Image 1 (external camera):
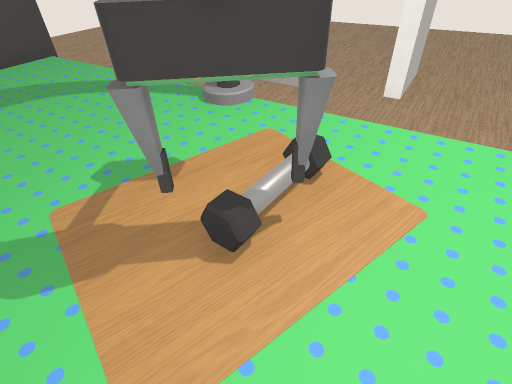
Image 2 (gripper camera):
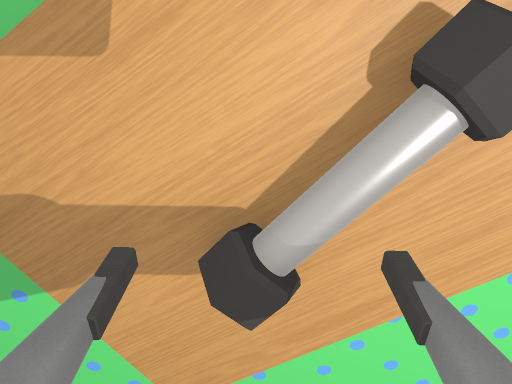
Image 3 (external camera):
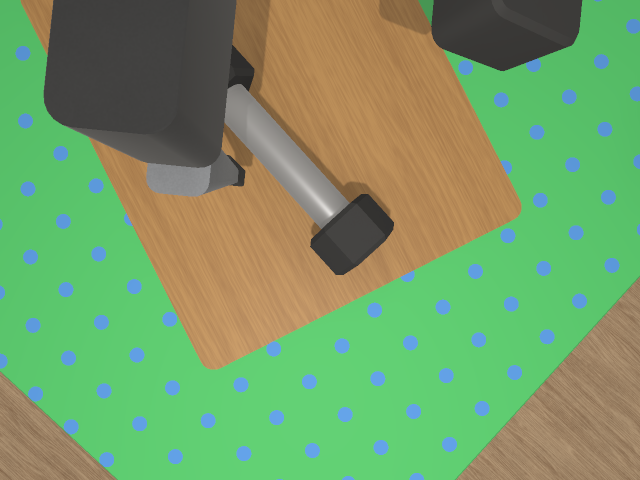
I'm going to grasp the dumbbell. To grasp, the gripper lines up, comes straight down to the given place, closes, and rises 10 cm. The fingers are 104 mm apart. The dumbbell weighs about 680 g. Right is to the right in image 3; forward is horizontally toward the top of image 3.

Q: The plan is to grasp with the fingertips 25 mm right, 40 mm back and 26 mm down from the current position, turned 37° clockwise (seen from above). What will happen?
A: It's held firmly, and lifts cleanly.
